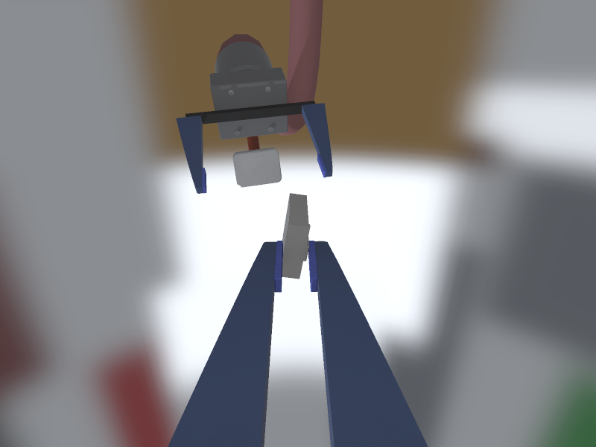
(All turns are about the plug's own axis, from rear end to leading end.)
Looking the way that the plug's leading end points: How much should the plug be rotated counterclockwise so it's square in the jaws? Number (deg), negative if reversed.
9
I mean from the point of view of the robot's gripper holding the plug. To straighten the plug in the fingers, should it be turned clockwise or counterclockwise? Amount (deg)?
counterclockwise, 9°
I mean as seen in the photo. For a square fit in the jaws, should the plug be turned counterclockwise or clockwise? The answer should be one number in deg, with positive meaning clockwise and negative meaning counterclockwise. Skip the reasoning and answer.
-9
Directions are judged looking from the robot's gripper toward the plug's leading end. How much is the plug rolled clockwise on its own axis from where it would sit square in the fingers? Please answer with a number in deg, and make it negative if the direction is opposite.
9
